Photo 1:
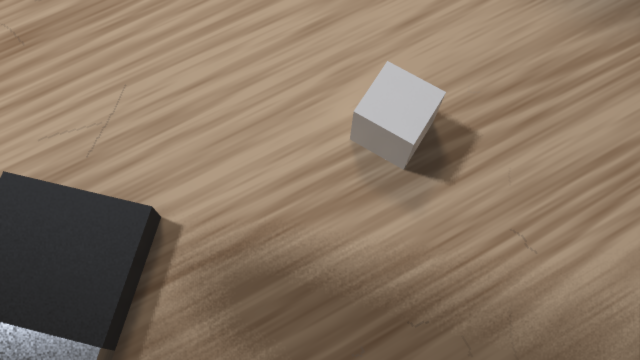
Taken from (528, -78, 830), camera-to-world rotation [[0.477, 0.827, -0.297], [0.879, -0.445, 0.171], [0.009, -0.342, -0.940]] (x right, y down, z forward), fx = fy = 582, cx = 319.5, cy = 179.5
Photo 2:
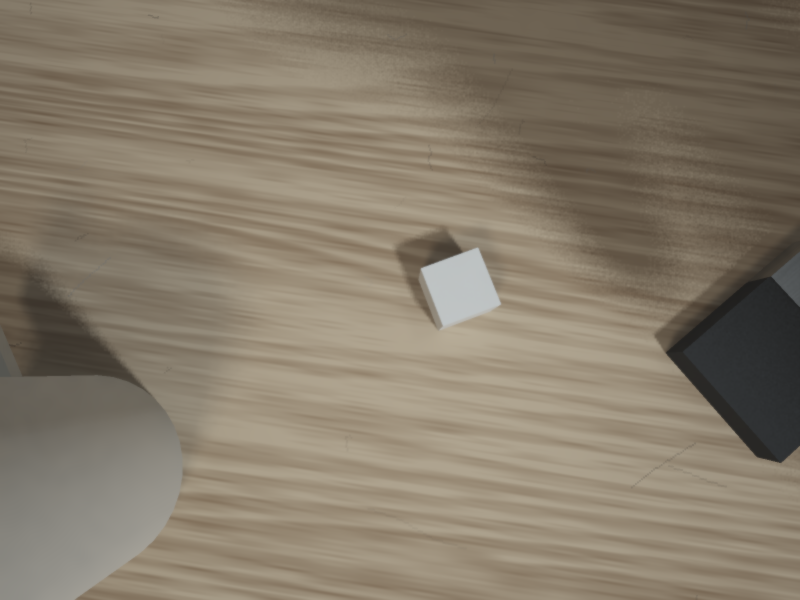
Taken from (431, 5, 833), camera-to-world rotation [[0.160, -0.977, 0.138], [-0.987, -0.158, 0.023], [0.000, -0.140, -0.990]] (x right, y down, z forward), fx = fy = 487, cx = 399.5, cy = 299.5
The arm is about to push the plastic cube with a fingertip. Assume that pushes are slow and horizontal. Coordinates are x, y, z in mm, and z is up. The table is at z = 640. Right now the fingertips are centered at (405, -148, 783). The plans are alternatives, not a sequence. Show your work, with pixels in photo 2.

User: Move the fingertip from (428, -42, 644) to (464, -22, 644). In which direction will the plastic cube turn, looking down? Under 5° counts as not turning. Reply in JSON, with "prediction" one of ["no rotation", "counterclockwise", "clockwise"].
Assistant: Center of mass: (457, 291)
Path: (520, 399) to (480, 296)
Looking along the push, its line passes 9 mm right of the center of mass.
Pushing on the right turns it counterclockwise.
Answer: {"prediction": "counterclockwise"}

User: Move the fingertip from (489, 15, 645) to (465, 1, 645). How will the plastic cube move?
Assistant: Center of mass: (457, 291)
Path: (398, 221) to (422, 284)
Looking along the push, its line passes 11 mm right of the center of mass.
Pushing on the right turns it counterclockwise.
Answer: It slides, and turns counterclockwise by about 45° (seen from above).
